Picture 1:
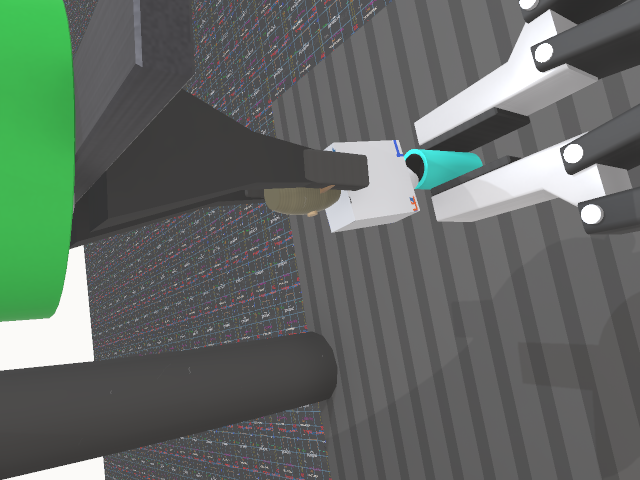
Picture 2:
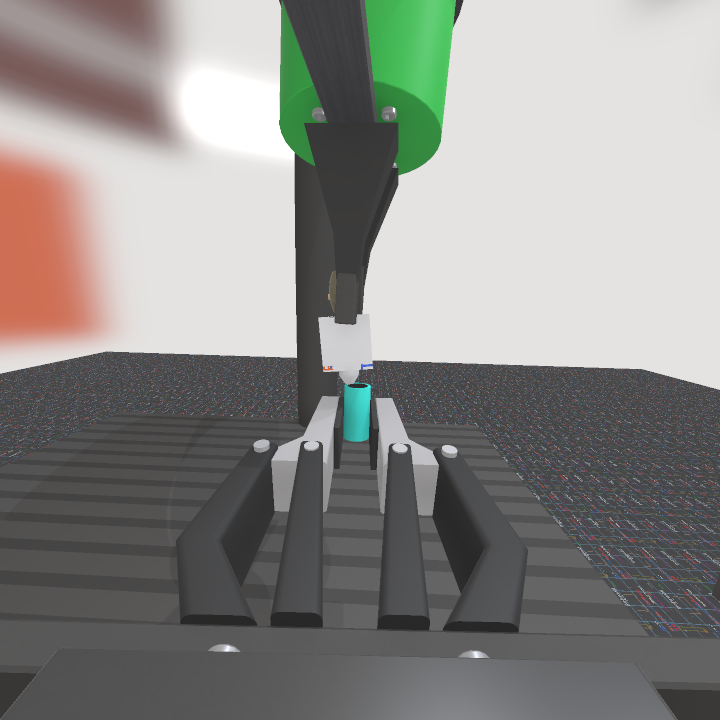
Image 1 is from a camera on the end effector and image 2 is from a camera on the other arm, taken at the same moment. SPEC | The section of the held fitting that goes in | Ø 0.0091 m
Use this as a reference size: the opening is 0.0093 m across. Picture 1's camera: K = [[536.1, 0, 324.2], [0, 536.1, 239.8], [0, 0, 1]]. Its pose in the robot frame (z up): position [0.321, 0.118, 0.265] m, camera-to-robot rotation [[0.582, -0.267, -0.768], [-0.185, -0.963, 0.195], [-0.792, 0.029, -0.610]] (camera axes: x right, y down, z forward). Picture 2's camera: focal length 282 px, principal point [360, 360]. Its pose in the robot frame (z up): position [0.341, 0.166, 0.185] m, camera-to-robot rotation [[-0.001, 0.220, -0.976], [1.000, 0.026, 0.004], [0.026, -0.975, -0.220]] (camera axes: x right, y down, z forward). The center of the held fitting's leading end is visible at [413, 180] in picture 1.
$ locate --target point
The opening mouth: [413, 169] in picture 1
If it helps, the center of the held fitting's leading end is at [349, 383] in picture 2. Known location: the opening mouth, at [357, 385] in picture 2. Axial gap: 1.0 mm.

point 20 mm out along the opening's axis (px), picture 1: [360, 167]
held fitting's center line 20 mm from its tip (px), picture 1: [361, 185]
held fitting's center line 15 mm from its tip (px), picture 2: [347, 350]
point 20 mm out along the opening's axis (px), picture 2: [359, 341]
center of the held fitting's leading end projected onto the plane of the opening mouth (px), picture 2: [349, 385]
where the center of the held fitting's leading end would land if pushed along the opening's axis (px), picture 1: [416, 180]

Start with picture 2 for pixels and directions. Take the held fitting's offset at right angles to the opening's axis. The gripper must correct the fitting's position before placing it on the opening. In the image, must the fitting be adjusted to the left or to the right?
To the right

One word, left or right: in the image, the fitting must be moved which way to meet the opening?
right

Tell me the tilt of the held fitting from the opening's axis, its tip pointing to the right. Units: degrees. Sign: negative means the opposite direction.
6

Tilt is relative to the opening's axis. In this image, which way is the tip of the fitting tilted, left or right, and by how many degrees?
Right, 6 degrees

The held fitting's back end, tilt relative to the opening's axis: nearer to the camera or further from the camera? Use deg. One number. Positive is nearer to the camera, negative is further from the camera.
0
